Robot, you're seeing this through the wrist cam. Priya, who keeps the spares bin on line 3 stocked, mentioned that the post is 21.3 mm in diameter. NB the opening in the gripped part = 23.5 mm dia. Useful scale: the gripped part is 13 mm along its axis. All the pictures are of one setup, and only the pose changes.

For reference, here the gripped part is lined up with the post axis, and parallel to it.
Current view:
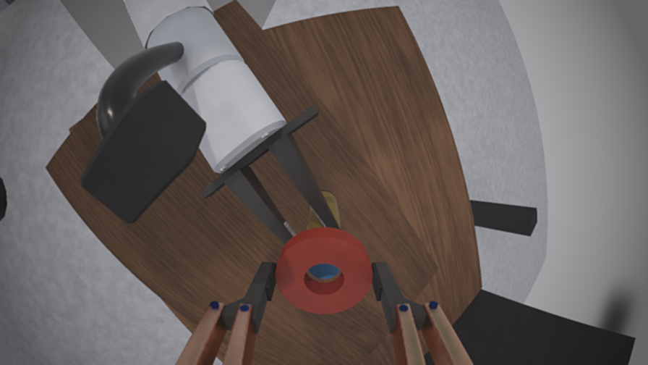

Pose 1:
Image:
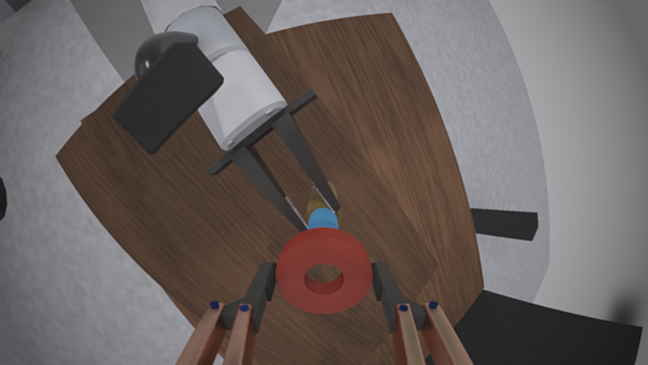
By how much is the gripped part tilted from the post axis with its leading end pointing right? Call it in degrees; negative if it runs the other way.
0
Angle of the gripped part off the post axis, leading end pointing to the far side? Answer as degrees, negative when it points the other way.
-3
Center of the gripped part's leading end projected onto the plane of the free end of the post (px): (324, 255)
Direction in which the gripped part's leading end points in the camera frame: [0.00, -0.25, 0.97]
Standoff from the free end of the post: 16.6 mm

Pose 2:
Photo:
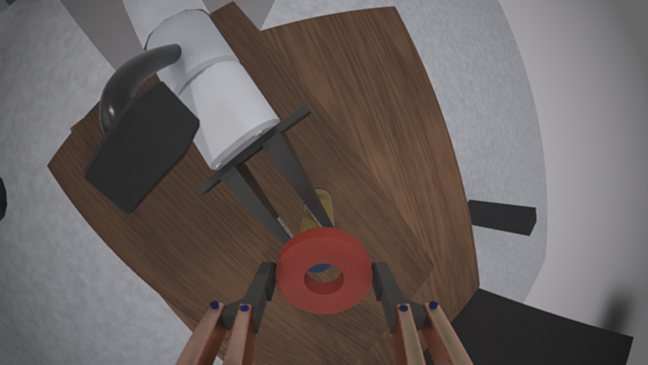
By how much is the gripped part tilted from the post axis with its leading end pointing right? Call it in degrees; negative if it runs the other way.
0
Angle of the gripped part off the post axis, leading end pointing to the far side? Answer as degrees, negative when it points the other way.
0
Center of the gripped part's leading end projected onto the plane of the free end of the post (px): (324, 261)
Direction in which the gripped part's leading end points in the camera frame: [0.00, -0.25, 0.97]
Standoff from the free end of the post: 7.8 mm

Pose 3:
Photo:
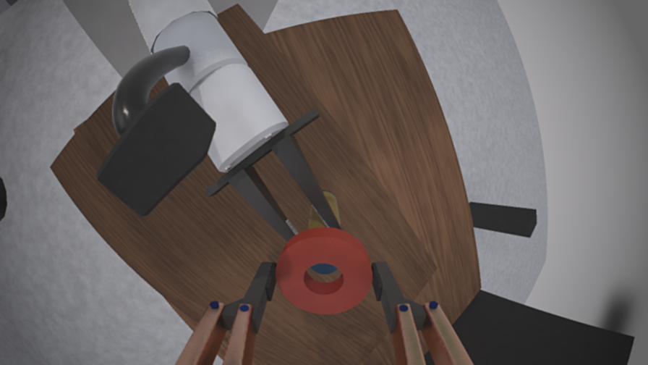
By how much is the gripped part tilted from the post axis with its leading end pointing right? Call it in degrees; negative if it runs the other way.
+3
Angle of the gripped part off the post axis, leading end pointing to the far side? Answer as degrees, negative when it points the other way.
0
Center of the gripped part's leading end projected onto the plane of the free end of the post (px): (324, 260)
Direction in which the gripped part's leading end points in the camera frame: [0.05, -0.24, 0.97]
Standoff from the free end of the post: 8.6 mm

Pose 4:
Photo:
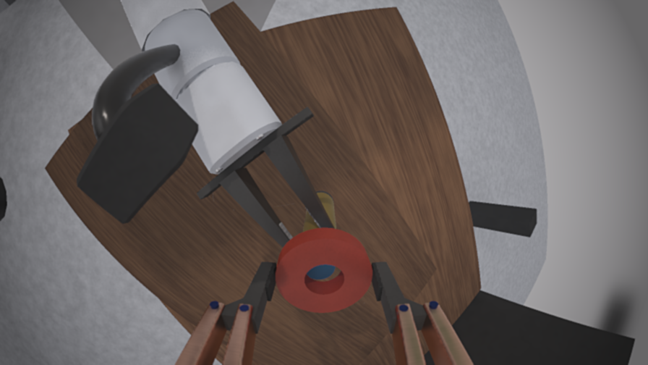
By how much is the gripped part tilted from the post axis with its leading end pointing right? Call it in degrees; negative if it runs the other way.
-4
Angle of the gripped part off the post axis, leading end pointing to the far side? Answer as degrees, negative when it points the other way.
-3
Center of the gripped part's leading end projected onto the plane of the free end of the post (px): (323, 265)
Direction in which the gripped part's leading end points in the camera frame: [-0.06, -0.30, 0.95]
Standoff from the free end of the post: 2.5 mm

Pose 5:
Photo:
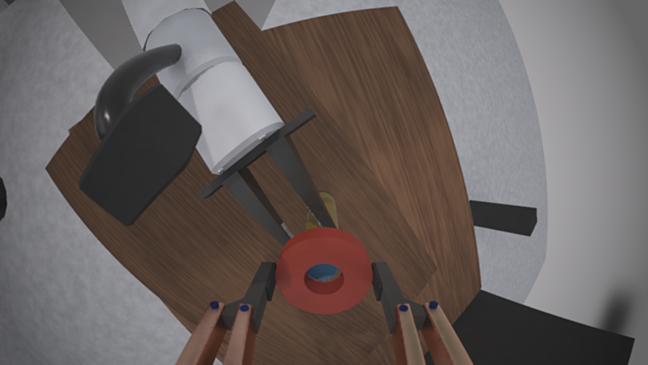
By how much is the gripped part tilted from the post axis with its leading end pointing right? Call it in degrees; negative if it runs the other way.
0
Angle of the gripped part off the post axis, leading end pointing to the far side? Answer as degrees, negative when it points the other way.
0
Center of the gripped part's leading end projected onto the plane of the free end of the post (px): (324, 265)
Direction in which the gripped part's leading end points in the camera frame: [0.00, -0.25, 0.97]
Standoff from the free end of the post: 2.4 mm

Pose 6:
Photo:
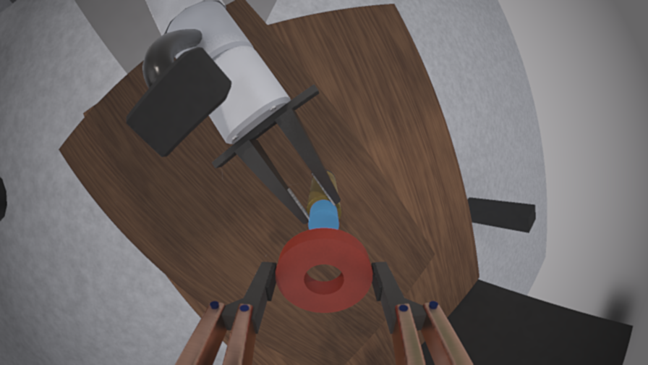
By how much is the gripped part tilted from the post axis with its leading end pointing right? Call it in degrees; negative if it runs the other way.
0
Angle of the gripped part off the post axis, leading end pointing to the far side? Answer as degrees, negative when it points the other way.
-3
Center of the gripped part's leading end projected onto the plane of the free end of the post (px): (324, 246)
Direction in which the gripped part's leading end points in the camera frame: [0.00, -0.30, 0.95]
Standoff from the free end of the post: 27.7 mm

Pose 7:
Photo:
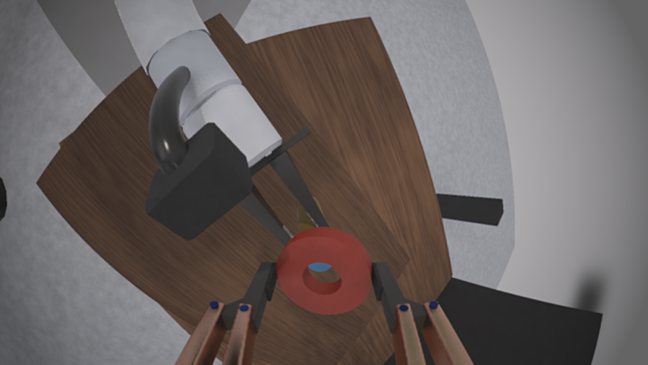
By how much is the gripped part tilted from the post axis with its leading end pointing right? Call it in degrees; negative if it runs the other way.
+19
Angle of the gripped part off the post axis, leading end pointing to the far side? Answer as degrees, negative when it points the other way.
+5
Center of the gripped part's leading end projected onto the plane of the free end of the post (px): (319, 243)
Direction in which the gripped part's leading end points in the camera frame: [0.20, -0.24, 0.95]
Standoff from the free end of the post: 31.4 mm
